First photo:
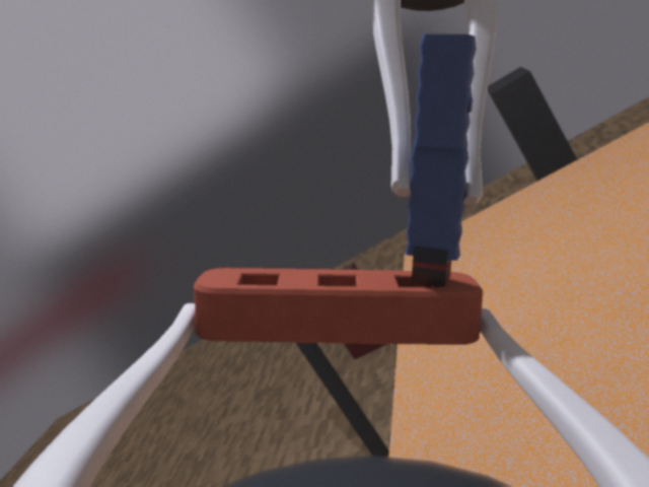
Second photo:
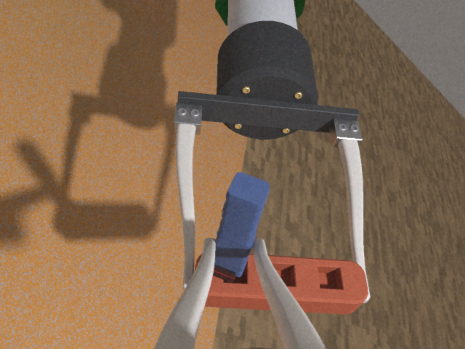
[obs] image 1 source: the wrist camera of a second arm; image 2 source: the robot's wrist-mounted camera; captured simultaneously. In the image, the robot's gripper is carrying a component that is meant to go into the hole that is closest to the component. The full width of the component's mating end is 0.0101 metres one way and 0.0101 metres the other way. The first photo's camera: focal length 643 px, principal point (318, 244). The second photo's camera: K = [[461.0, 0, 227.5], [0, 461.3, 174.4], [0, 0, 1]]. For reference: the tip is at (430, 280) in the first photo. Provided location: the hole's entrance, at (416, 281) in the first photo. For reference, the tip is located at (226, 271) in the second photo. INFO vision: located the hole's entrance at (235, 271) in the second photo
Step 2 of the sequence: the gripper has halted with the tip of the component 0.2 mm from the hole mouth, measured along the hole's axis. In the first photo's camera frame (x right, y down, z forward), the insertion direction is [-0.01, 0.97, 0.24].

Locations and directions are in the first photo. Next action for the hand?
Twist the component 20 deg counterclockwise, as seen from its tail end. Move the component 4.3 mm left and 0.9 mm closer to the camera. Then guide it straight in.
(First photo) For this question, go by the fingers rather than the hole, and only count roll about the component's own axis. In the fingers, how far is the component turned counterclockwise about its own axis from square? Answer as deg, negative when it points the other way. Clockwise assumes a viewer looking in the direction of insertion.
-20
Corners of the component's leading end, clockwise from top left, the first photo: (418, 274), (449, 278), (444, 287), (411, 283)
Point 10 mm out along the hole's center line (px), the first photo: (418, 249)
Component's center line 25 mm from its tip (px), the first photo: (437, 199)
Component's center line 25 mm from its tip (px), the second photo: (232, 246)
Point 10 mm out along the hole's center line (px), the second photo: (238, 262)
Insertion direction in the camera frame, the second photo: [-0.13, 0.58, 0.80]
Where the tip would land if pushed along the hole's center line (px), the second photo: (226, 271)
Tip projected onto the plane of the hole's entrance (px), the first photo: (430, 281)
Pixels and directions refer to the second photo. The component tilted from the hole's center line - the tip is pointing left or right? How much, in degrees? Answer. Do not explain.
1 deg right
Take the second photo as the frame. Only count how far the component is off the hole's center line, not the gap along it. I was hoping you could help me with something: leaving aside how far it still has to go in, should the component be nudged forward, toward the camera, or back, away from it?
back
